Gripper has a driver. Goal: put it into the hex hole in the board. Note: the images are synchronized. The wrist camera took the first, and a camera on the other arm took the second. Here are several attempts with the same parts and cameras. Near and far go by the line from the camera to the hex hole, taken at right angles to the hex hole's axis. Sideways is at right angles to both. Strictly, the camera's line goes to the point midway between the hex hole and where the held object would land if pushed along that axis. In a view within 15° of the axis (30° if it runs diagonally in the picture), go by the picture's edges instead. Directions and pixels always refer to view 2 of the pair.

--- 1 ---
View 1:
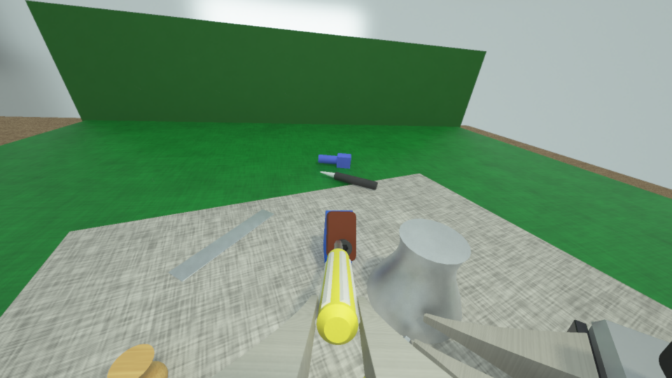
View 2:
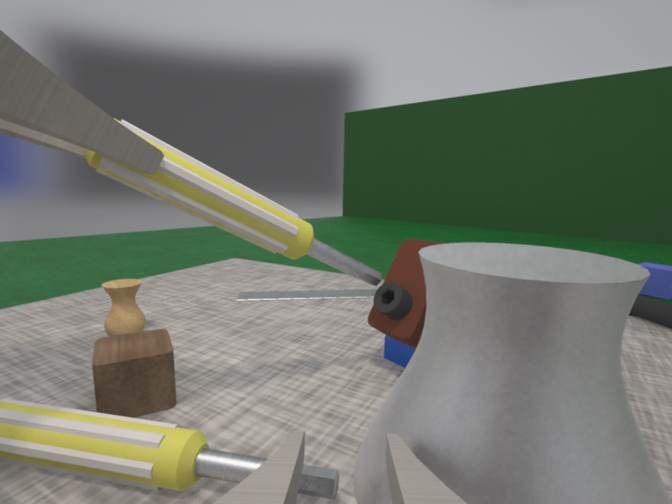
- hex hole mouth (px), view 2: (387, 296)
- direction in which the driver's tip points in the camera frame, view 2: [0.76, 0.39, 0.53]
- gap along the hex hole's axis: 0.0039 m

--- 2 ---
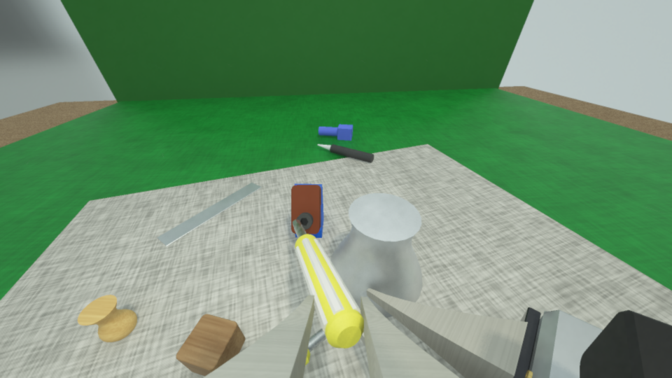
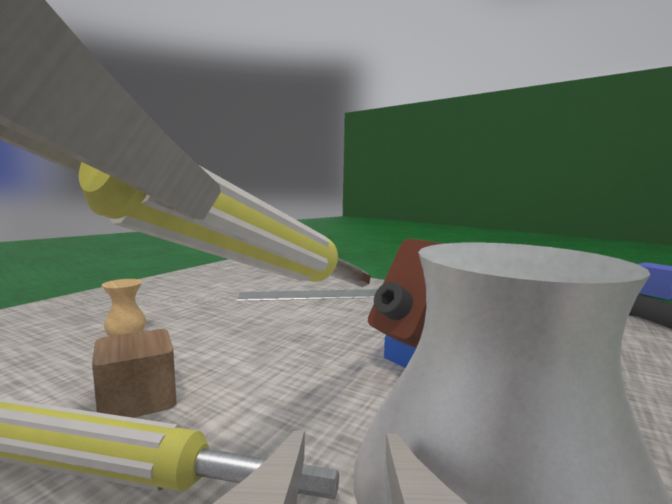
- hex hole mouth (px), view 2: (387, 296)
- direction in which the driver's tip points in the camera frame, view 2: [0.44, 0.22, 0.87]
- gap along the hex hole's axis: 0.0129 m

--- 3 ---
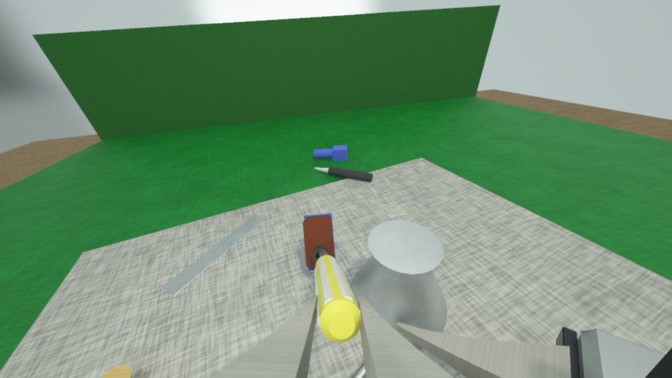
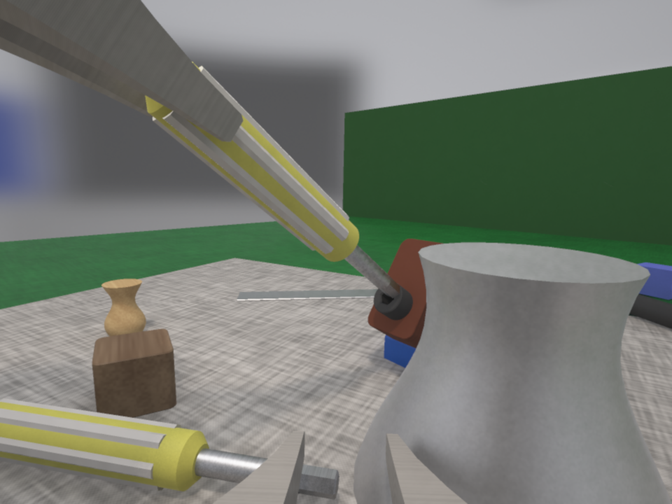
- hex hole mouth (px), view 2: (387, 296)
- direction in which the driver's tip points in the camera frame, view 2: [0.56, 0.48, 0.68]
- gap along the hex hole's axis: 0.0013 m

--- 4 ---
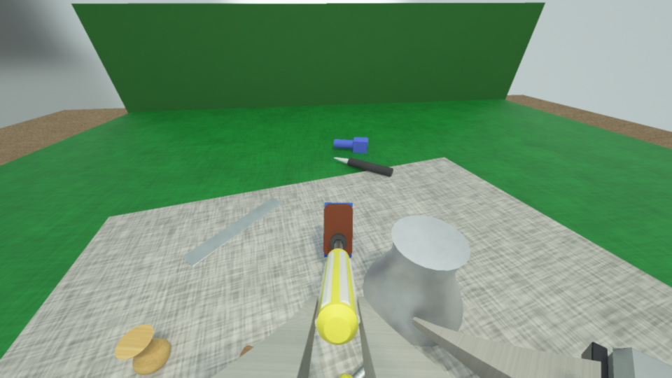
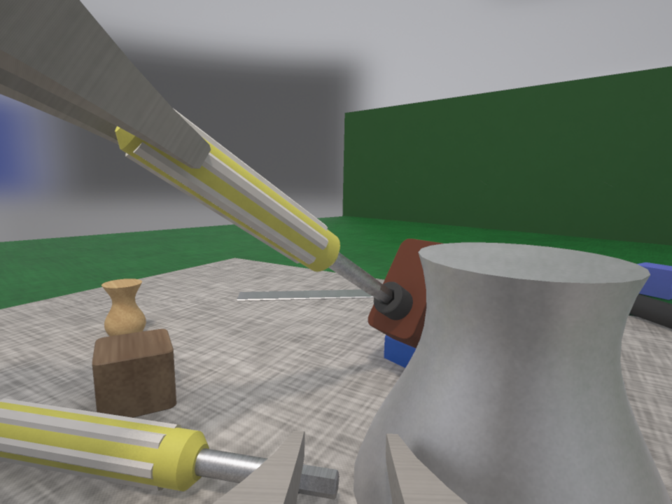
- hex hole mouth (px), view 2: (387, 296)
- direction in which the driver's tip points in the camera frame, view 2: [0.64, 0.45, 0.63]
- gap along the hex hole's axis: 0.0002 m

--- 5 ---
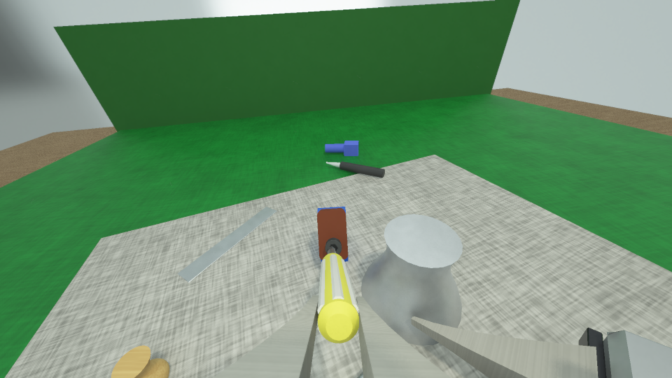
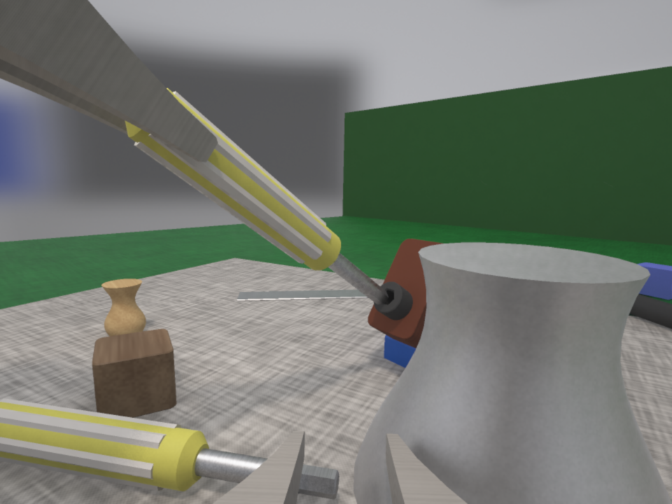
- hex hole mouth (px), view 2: (387, 296)
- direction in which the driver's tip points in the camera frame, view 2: [0.59, 0.48, 0.65]
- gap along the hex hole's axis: 0.0003 m

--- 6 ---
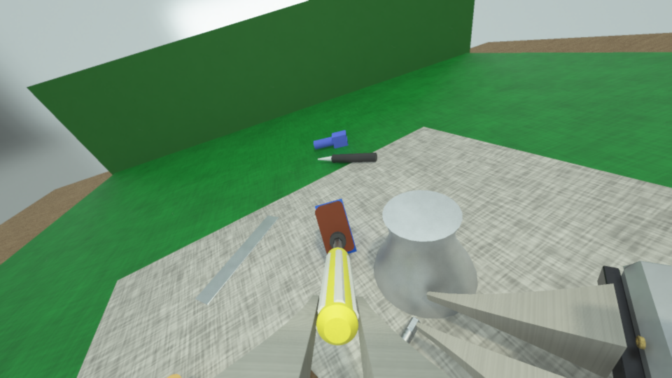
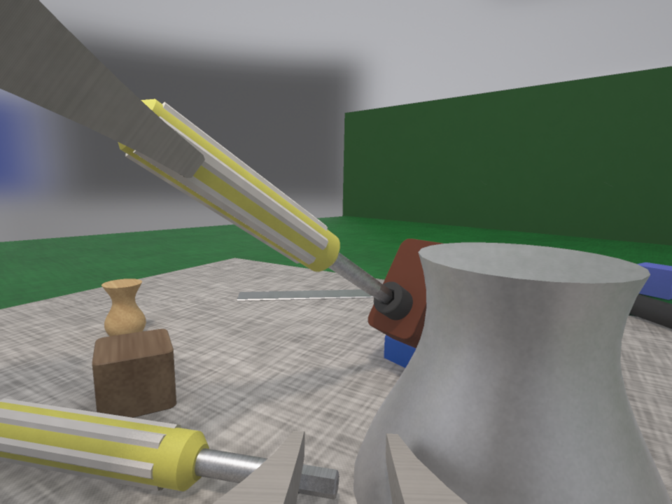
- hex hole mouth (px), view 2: (387, 296)
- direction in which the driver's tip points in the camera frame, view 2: [0.64, 0.45, 0.63]
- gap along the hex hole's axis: 0.0002 m
